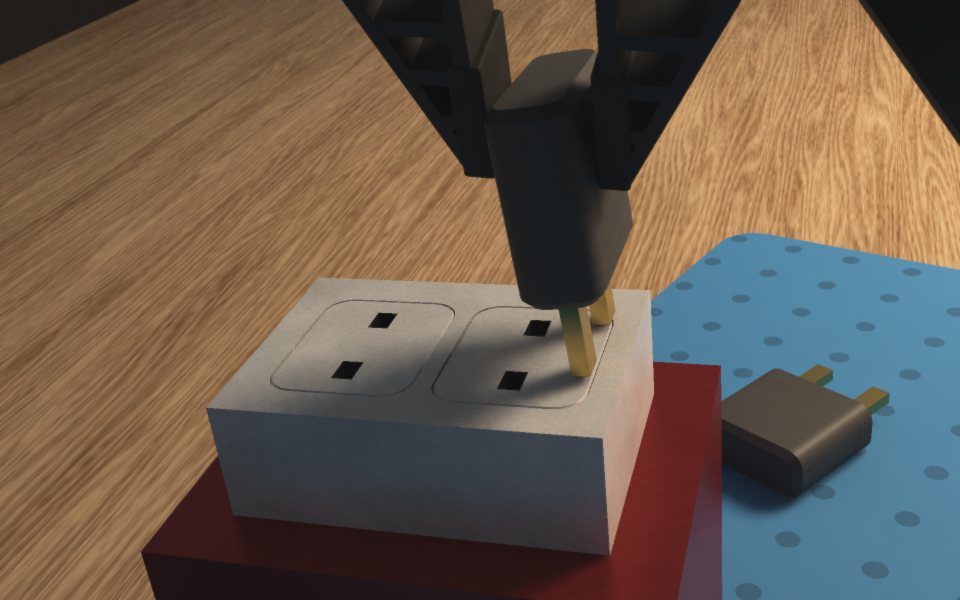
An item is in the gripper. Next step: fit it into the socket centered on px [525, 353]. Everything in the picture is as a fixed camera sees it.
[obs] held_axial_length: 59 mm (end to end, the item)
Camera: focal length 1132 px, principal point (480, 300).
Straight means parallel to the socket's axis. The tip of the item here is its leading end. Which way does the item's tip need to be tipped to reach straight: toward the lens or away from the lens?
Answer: Away from the lens, by 2°.

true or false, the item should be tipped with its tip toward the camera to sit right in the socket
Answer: false

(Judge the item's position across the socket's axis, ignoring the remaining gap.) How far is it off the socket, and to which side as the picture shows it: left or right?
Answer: 15 mm to the right

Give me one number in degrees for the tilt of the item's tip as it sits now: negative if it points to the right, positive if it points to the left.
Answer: -6°

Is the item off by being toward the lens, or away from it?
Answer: Away from the lens, 1 mm.

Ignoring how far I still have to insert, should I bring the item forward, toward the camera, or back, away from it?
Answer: I should bring it forward.
